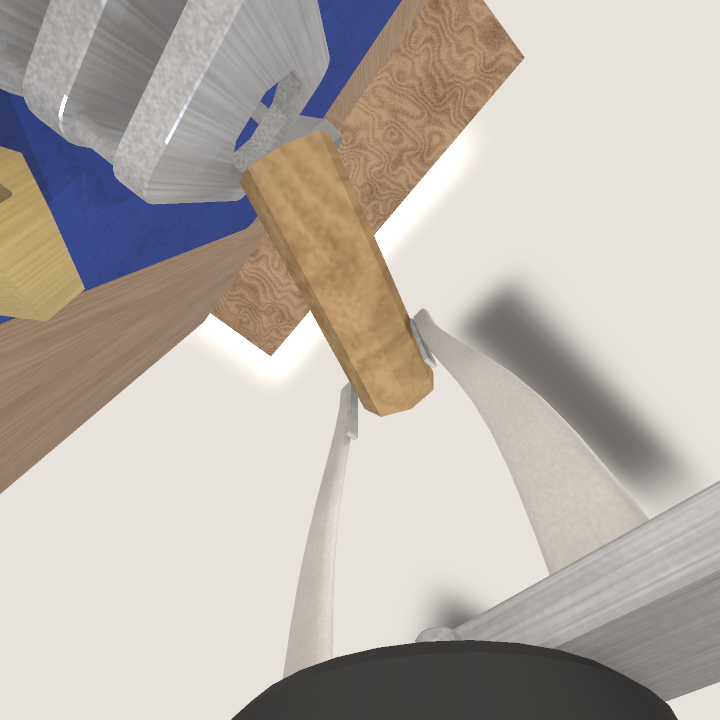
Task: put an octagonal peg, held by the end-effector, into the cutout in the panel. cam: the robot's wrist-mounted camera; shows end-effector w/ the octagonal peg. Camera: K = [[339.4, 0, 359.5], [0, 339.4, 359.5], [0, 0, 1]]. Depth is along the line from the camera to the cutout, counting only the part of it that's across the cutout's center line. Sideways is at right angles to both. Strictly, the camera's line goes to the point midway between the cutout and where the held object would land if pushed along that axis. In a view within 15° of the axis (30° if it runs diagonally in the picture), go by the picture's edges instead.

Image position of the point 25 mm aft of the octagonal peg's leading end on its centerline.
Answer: (317, 224)
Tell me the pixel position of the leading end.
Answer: (284, 157)
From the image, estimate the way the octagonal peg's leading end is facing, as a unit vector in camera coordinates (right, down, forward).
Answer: [-0.43, -0.82, -0.37]
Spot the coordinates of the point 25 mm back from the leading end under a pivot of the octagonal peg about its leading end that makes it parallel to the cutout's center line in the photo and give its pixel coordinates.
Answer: (337, 207)
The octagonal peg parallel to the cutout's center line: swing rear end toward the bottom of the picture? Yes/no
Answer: No
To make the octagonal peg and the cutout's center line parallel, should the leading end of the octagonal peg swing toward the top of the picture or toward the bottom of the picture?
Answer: Down
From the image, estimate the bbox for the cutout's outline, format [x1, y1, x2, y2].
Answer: [232, 73, 299, 173]
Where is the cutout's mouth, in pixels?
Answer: (266, 128)
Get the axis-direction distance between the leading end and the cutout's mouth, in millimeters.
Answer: 9
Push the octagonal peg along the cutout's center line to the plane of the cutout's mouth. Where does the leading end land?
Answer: (264, 139)
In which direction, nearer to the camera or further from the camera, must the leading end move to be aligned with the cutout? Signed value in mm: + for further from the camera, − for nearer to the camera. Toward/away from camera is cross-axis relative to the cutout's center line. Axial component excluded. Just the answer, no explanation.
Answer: -6
